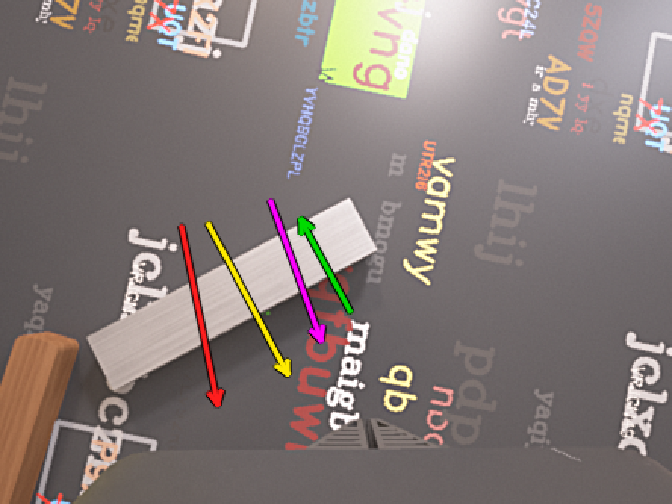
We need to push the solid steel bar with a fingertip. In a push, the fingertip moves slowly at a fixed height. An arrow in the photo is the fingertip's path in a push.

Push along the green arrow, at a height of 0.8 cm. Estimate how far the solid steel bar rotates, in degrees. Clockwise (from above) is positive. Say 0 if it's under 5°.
-27
